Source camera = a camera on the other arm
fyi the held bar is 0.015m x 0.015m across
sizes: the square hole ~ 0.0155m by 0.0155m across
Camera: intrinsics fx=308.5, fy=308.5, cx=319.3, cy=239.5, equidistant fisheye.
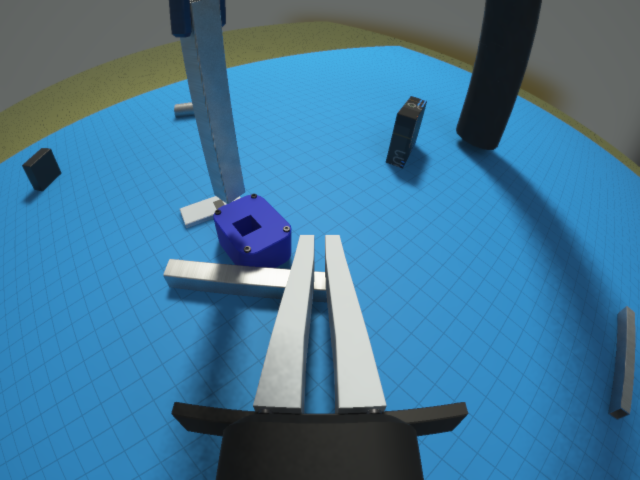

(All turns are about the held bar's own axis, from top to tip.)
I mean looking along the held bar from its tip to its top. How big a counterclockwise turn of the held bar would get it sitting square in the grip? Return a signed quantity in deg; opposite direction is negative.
-12
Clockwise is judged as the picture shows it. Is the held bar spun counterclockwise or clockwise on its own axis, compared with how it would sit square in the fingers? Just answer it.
clockwise
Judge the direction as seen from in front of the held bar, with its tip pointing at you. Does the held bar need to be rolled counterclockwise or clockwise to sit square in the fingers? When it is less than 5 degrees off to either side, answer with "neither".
clockwise
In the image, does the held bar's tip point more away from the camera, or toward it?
away
